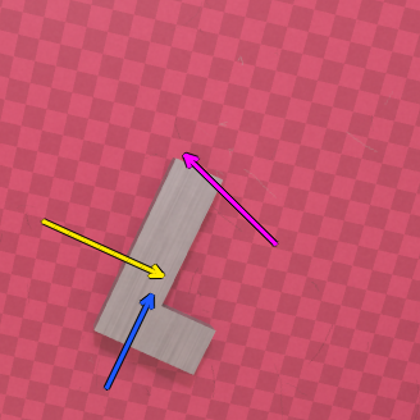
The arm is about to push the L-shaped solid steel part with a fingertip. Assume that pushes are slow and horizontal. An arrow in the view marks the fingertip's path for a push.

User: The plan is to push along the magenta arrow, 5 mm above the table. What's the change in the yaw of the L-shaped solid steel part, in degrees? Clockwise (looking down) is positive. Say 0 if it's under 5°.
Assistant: -21
